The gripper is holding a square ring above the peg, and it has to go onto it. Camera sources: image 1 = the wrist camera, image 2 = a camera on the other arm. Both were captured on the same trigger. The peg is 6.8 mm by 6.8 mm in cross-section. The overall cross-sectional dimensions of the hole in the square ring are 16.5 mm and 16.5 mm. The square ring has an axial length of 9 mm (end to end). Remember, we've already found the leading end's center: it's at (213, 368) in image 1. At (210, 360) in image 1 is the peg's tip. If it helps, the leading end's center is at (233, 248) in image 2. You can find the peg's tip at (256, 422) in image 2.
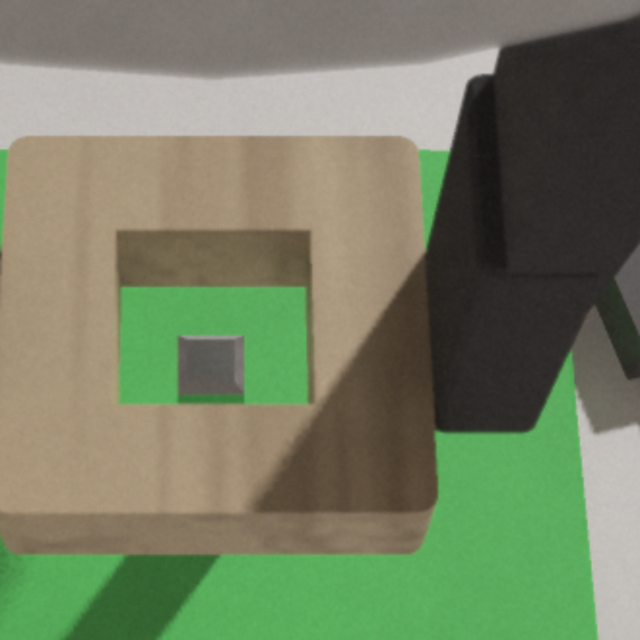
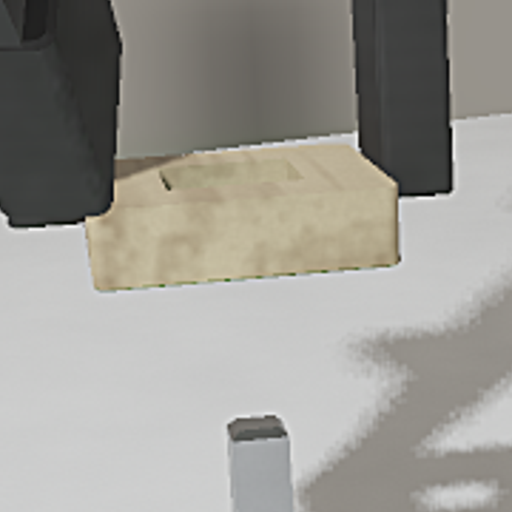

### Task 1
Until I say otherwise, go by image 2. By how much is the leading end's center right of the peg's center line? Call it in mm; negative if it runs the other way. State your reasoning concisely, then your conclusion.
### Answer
Leading end at (233, 248), peg at (256, 422)
Gap along the axis ≈ 19.3 mm
Pushed straight on, it lands at (243, 397)
Its miss has a component of 11.1 px left
Scale that way ≈ 8.11 px/mm
Offset = 11.1 / 8.11 = 1.4 mm
So: -1.4
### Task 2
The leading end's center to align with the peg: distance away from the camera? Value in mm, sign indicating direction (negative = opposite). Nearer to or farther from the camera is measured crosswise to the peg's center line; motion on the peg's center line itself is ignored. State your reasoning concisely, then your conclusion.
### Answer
Image 2: leading end at (233, 248), peg at (256, 422)
Image 1: leading end at (213, 368), peg at (210, 360)
Let g be the gap along the axis, d the offset away from image 2's camera, and s the offset to the right in image 2
s ≈ -1.4 mm
In image 2 it looks 21.7 mm out along the axis: 0.95 g + 0.3 d = 21.7
In image 1 it looks -0.7 mm out along the axis: 0.47 g - 0.88 d + 0.09 s = -0.7
Solving: g = 19.4 mm, d = 11.0 mm
So: -11.0
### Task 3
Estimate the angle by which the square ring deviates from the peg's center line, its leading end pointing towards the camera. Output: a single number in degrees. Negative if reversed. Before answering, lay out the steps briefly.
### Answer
If it were straight, the square ring would be seen about 78° from end-on
It's seen about 78° from end-on
Its upper end leans 78 - 78 = 0°
So: 0
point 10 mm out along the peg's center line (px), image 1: (210, 310)
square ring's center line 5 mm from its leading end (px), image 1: (213, 340)
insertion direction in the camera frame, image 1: [0.00, 0.38, 0.93]
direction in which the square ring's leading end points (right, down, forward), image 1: [0.00, 0.38, 0.92]
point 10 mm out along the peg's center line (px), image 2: (251, 342)
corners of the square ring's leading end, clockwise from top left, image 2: (84, 232), (349, 210), (403, 266), (94, 293)
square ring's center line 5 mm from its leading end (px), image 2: (231, 208)
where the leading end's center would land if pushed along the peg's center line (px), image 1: (213, 459)
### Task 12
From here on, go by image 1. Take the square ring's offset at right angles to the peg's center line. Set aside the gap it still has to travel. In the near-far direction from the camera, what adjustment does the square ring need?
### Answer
Move it farther from the camera.
